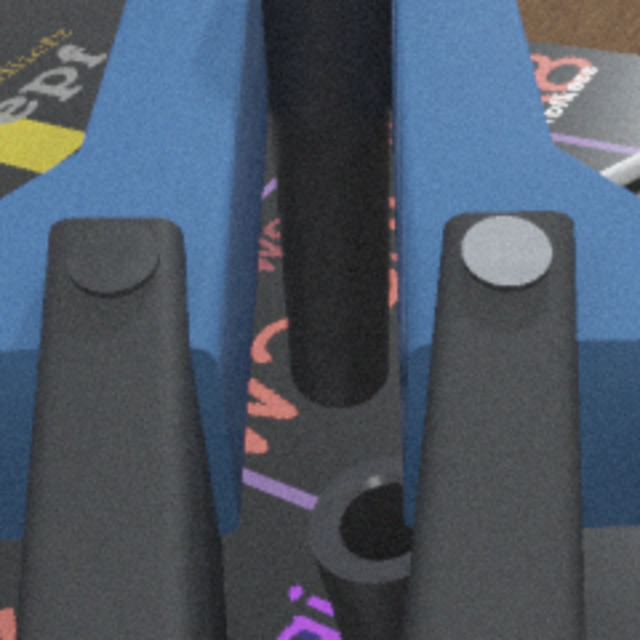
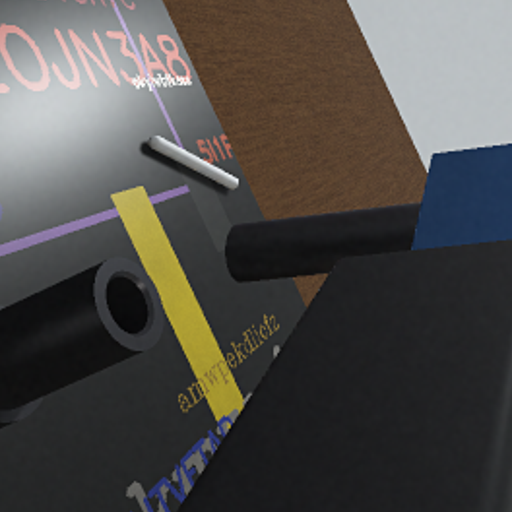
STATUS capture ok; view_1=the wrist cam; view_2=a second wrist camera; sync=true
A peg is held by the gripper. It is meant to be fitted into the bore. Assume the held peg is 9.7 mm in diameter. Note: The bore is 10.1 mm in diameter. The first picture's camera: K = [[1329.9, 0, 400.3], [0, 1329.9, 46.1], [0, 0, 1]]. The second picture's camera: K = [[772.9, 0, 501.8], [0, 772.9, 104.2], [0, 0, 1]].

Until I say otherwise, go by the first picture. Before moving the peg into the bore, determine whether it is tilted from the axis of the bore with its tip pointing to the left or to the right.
left

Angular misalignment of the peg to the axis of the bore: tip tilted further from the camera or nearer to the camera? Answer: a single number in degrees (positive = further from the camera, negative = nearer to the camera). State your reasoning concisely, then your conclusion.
If it were straight, the peg would be seen about 49° from end-on
It's seen about 35° from end-on
Its tail end leans 49 - 35 = 14° nearer to the camera, so its tip points further from the camera
Final answer: 14

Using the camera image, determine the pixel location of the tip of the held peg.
(339, 365)

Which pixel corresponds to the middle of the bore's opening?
(384, 516)

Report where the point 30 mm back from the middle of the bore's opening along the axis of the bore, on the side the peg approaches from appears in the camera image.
(319, 297)

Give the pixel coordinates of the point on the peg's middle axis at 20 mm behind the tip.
(335, 230)

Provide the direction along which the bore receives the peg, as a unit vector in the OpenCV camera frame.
[0.20, 0.86, 0.48]

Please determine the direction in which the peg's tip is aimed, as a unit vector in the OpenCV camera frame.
[-0.01, 0.75, 0.66]

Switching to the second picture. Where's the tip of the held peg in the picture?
(240, 252)

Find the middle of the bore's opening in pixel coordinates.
(130, 303)

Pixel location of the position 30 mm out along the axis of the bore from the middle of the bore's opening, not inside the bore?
(286, 231)

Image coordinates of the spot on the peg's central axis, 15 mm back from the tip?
(325, 243)

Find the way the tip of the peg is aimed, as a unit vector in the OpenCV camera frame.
[-0.98, 0.13, 0.16]

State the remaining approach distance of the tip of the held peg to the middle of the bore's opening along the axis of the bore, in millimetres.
21.3 mm

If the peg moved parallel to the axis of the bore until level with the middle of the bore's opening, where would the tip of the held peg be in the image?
(130, 303)

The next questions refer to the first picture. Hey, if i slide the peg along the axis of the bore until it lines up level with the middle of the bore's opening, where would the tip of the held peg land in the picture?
(384, 516)
